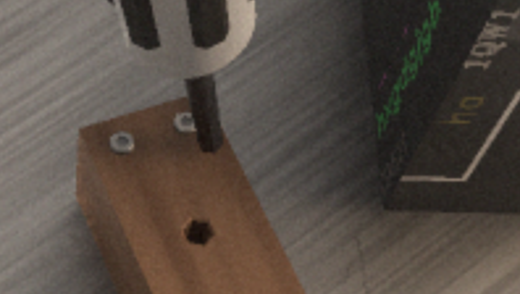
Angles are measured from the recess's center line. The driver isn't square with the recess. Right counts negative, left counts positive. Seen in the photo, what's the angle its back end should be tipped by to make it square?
-12°

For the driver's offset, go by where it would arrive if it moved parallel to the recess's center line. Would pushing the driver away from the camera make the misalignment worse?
Yes

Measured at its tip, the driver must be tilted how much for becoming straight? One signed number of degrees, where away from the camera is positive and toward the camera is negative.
-8°

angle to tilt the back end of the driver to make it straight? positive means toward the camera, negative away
-8°
